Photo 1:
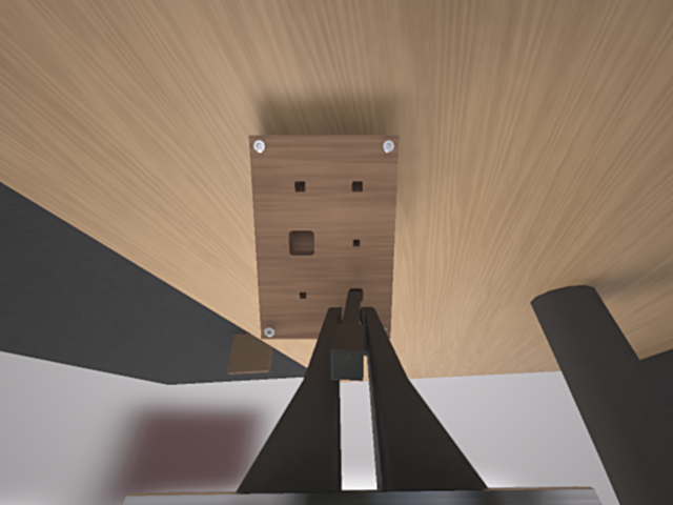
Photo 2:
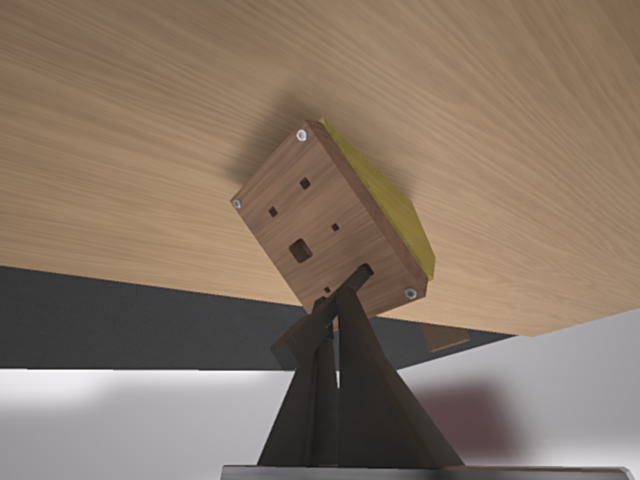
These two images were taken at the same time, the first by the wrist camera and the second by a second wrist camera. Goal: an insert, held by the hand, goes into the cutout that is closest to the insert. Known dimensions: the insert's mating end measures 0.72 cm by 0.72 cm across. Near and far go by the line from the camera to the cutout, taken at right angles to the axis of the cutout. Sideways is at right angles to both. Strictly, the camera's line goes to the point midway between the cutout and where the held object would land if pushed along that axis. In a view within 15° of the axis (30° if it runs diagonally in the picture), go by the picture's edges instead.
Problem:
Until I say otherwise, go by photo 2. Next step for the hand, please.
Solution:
Tilt the insert's back end 5° right and 4° to the near side, pivoting on its tip. Shift the insert 1.2 mm to the near side. Then push it straight in.
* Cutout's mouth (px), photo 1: (355, 295)
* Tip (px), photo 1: (354, 297)
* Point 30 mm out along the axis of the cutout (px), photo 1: (361, 318)
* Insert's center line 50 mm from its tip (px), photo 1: (349, 339)
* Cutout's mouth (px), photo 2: (365, 270)
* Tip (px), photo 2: (362, 274)
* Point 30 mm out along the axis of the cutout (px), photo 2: (347, 298)
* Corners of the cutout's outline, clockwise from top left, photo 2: (355, 267), (366, 261), (375, 273), (363, 279)
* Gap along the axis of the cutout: 3.1 mm
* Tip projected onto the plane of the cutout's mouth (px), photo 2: (363, 272)
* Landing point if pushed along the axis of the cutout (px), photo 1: (353, 295)
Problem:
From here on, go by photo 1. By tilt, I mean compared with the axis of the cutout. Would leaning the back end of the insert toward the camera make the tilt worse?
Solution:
Yes
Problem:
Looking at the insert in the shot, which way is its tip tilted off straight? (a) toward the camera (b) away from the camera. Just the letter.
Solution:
b
